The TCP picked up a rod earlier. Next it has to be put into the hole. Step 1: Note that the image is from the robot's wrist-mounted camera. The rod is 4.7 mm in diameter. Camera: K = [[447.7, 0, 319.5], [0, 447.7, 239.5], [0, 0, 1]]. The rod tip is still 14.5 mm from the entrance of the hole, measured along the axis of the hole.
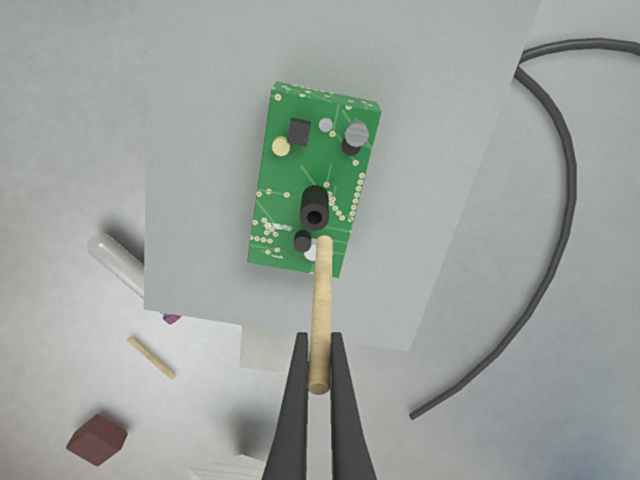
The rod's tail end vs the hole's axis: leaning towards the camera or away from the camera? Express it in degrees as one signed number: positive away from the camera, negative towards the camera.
10
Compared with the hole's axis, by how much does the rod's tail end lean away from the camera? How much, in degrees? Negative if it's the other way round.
10
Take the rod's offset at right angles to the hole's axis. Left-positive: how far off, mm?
-3 mm
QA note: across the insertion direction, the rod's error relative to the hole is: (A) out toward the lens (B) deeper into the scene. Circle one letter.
B
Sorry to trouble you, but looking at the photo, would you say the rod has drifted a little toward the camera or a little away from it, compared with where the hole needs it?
away
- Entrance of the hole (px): (314, 217)
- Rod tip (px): (324, 241)
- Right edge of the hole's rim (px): (322, 217)
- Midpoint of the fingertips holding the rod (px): (319, 350)
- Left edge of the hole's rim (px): (306, 217)
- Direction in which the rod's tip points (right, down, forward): [0.03, -0.61, 0.79]
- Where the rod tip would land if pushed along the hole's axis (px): (324, 219)
